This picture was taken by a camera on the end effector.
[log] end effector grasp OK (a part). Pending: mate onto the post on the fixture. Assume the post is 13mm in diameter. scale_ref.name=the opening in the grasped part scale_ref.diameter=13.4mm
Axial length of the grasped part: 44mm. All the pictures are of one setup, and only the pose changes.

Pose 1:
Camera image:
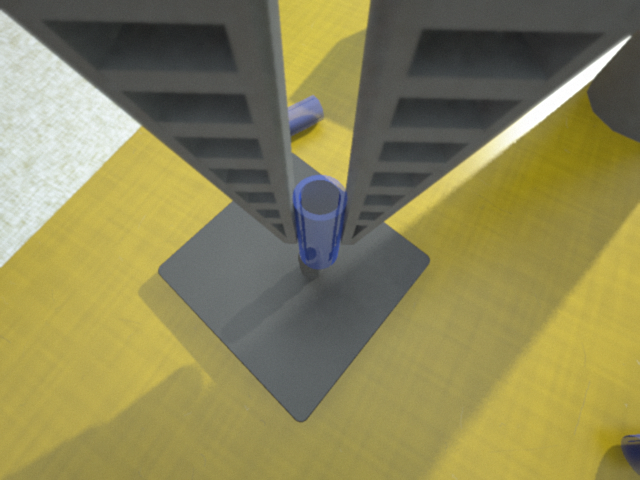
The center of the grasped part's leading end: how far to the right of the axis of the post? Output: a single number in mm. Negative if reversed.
+4.2
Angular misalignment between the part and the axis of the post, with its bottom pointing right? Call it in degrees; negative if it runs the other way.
-2
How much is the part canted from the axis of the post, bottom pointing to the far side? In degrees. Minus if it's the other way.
-5
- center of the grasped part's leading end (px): (318,251)
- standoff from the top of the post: 8.5 mm

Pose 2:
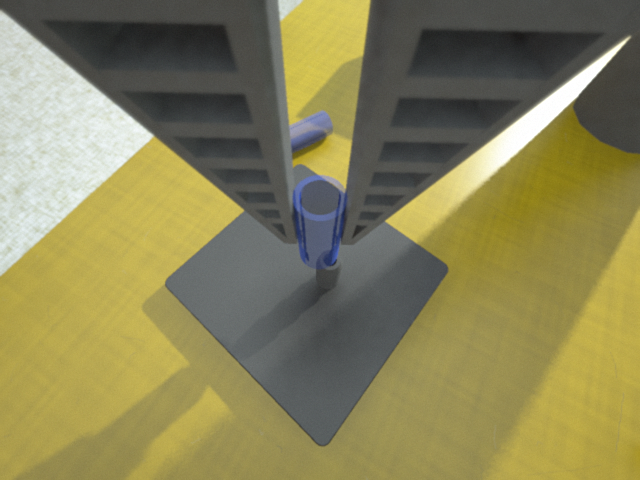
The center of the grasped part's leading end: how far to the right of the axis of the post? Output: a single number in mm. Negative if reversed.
-5.4
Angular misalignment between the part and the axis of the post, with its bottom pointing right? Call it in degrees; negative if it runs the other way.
0
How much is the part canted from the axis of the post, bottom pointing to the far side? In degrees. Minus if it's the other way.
0
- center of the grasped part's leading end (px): (318,251)
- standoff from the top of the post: 4.6 mm
